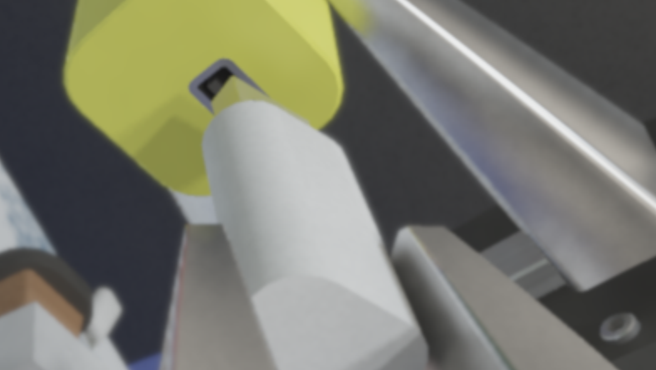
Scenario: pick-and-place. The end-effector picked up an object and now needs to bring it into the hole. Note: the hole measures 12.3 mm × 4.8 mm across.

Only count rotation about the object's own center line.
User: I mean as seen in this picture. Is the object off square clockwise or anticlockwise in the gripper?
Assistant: Clockwise

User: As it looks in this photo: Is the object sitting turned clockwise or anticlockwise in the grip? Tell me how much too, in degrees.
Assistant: Clockwise, 30 degrees

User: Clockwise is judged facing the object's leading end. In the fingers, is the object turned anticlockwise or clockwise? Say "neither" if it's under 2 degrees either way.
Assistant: Anticlockwise

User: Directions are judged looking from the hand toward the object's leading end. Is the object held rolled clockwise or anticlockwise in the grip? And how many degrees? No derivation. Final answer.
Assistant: Clockwise, 30 degrees
